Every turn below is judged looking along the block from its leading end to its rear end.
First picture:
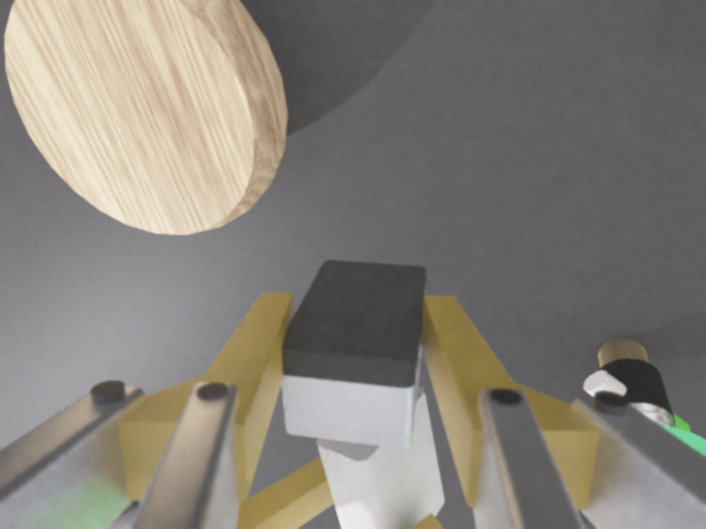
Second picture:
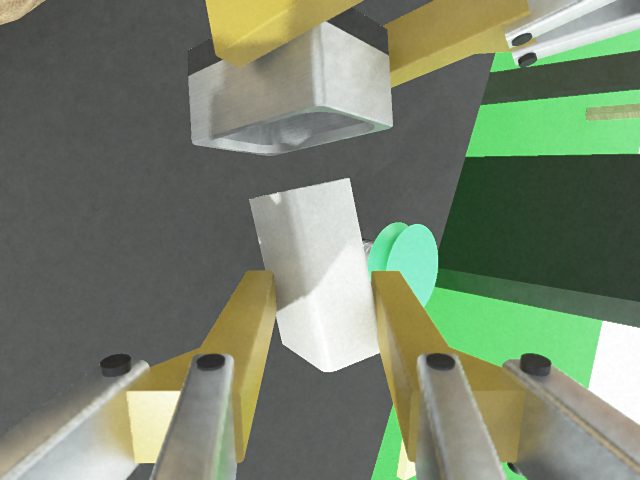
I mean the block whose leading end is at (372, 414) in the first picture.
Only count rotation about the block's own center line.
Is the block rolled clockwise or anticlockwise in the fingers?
anticlockwise
